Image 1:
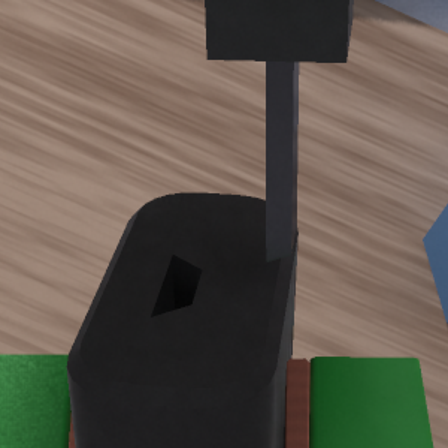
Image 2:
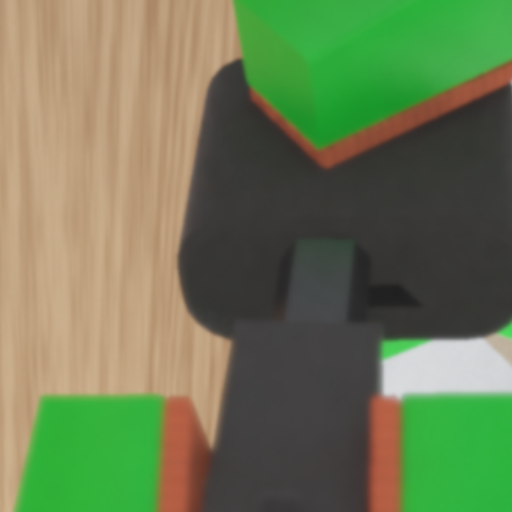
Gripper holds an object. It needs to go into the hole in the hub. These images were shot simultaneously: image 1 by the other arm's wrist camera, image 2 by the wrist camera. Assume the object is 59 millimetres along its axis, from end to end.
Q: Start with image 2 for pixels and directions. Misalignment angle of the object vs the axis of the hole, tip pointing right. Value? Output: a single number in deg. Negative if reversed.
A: 2.2
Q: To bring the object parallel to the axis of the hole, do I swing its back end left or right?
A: right
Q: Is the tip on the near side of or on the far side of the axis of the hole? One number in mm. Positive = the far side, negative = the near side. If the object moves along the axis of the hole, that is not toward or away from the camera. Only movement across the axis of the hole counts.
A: -6.4
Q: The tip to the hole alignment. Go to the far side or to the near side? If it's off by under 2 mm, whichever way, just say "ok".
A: far side
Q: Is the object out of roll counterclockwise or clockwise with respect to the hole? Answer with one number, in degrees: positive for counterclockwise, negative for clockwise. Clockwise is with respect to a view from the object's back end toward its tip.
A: -0.3
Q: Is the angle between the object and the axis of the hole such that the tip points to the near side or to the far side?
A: near side
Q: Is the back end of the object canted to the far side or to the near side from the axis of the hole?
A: far side
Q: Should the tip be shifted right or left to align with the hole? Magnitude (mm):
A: right, 3.9 mm
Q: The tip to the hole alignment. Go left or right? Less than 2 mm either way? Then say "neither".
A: right
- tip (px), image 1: x=282, y=241
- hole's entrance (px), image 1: x=179, y=285
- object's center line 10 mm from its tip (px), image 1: x=283, y=89
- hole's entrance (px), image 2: x=371, y=296
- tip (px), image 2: x=326, y=247
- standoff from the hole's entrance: 2.1 mm
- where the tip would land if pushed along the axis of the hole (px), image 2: x=327, y=230
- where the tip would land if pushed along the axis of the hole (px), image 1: x=281, y=269
